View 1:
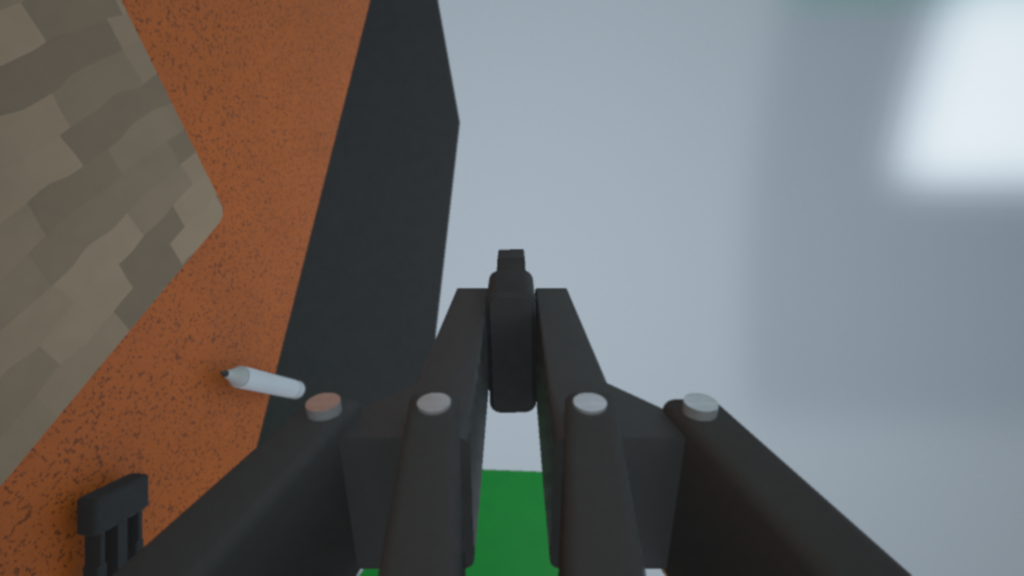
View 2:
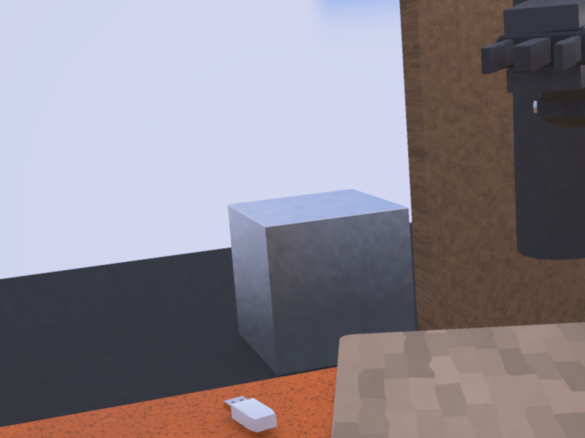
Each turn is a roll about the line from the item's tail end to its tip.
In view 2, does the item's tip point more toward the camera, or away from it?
Toward
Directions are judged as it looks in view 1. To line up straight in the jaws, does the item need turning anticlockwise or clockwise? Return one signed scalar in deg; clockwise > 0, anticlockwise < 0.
1
